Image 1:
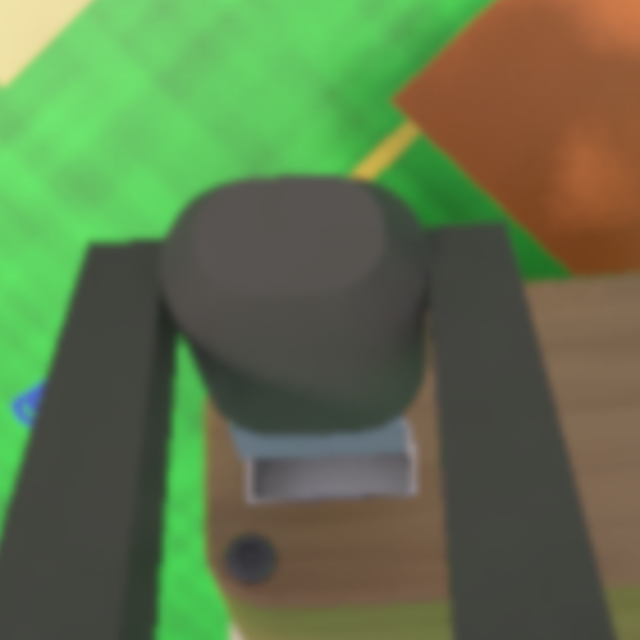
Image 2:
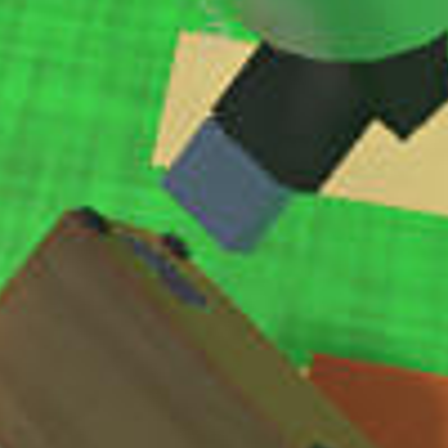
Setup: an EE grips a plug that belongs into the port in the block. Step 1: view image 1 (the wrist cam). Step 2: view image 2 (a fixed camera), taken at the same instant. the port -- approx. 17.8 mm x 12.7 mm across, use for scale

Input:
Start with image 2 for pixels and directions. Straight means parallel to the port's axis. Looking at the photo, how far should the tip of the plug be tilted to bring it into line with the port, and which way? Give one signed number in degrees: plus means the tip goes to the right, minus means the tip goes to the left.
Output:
-2.4°
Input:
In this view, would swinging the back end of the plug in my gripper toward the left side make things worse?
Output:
Yes
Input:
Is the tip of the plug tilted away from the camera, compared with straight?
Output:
Yes
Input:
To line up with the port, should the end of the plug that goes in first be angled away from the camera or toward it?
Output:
toward
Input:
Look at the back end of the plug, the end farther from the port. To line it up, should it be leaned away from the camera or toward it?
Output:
Away
